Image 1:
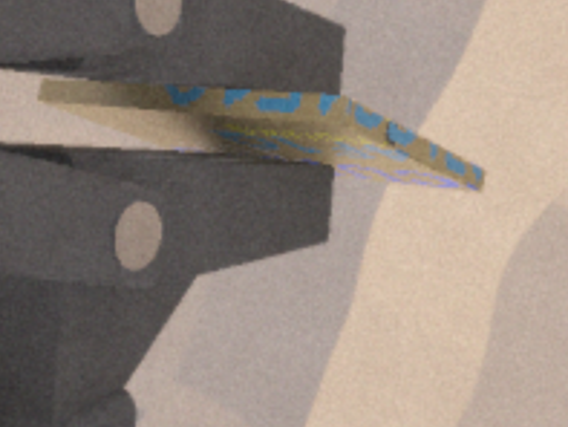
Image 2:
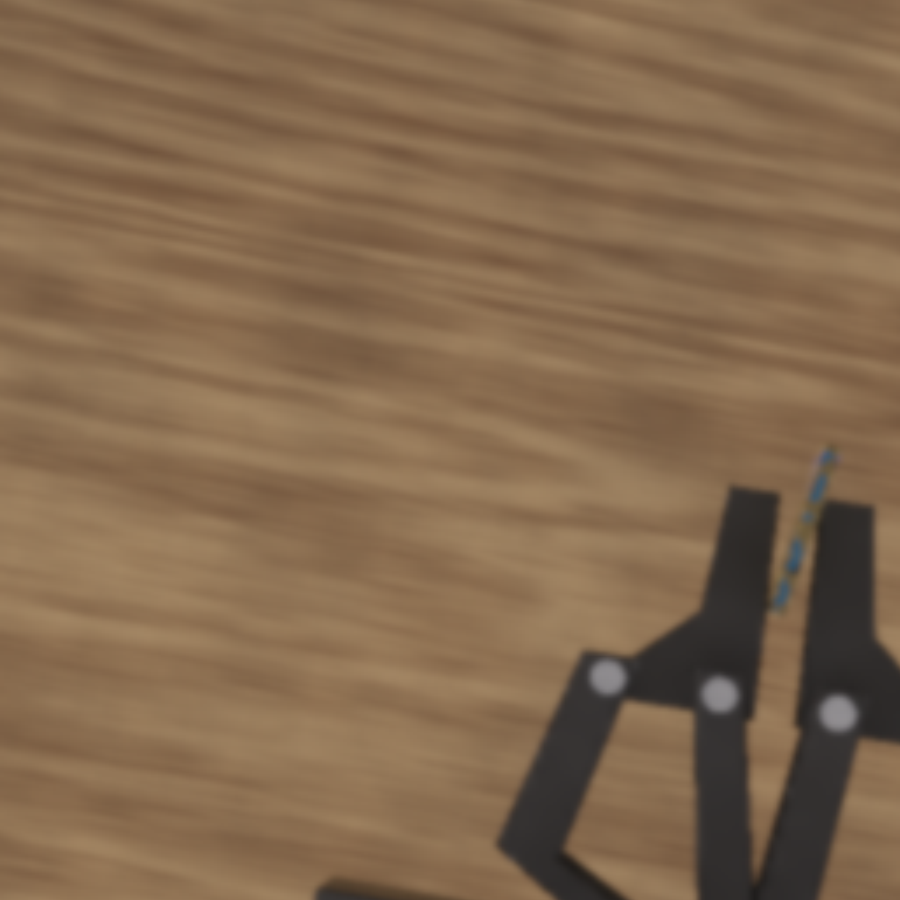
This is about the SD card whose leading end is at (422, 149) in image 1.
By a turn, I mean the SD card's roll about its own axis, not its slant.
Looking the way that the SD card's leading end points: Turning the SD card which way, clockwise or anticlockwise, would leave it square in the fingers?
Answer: Clockwise
